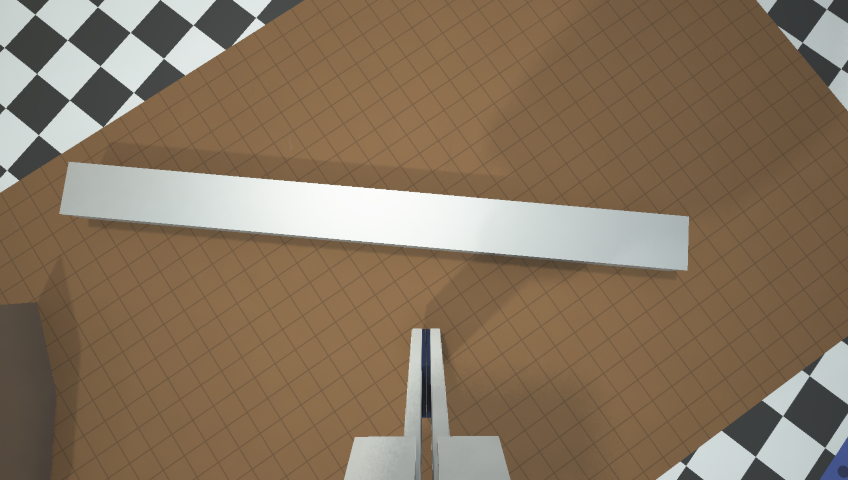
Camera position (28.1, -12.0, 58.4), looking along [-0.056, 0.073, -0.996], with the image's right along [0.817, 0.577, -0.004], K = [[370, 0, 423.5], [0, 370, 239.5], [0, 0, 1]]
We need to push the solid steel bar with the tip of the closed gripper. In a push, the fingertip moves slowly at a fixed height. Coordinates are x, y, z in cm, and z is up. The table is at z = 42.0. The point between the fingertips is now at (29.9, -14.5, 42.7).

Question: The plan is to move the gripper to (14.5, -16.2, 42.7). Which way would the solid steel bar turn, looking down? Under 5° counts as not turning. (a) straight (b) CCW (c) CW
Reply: c
